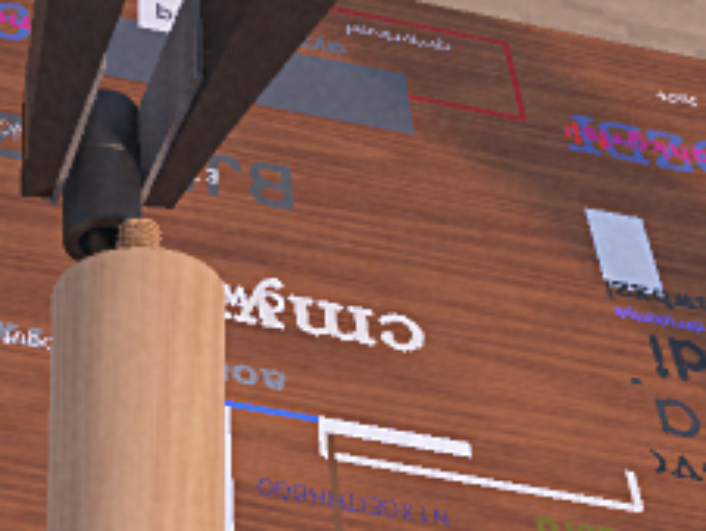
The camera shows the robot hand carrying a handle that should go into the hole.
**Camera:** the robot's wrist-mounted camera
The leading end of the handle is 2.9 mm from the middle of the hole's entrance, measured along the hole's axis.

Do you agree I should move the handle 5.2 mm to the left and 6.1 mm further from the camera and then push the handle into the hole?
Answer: Not yet. Tilt the handle's back end 2° to the right, pivoting on its leading end. Then make that move, and slide it straight in.
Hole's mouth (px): (103, 242)
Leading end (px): (139, 230)
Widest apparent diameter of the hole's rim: 52 px
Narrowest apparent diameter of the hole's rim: 31 px
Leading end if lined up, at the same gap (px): (103, 258)
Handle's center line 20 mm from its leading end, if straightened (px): (143, 352)
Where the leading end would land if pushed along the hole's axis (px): (138, 213)
